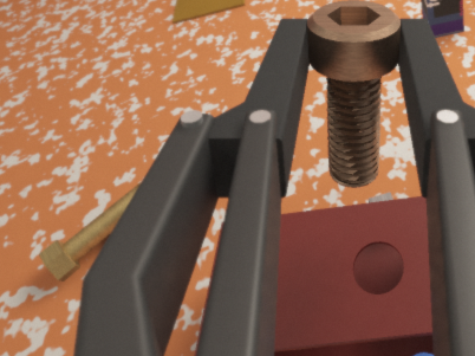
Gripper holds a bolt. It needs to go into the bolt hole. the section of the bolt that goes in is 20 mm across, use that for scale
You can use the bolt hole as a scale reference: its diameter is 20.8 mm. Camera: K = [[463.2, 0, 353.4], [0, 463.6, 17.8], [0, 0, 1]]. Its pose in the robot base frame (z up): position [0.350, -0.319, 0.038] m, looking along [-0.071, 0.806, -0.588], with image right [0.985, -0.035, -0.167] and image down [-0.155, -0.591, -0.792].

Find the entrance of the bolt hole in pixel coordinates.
[378, 266]
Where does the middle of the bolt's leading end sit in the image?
[353, 170]
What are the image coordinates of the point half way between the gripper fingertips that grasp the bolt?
[353, 41]
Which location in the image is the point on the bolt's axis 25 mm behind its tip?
[353, 117]
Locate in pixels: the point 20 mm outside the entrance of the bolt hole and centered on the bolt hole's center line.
[370, 241]
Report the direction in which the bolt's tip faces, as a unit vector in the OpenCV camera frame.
[0.00, 0.91, 0.41]
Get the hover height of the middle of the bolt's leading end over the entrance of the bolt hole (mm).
38
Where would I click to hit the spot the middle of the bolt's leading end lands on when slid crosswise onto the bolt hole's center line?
[363, 215]
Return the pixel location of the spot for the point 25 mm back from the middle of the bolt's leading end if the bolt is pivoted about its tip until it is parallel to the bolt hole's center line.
[342, 128]
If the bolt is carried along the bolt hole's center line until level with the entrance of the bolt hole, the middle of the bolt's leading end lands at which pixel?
[368, 223]
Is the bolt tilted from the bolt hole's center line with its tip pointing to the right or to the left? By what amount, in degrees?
12° left
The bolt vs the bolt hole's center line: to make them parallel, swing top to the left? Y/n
Yes
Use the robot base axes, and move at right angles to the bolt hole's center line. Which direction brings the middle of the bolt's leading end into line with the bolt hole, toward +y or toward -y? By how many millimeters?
19 mm -y
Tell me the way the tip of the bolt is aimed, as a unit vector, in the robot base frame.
[-0.17, -0.21, -0.96]
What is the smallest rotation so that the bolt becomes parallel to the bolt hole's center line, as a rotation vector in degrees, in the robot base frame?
[12, -10, 0]
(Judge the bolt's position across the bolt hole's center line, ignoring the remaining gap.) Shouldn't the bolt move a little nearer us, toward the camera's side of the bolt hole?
Yes
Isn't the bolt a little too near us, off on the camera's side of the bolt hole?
No
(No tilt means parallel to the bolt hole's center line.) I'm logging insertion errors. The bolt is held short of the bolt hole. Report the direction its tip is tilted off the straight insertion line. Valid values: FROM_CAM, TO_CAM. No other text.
TO_CAM
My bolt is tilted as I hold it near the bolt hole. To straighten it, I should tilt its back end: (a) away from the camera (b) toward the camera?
b
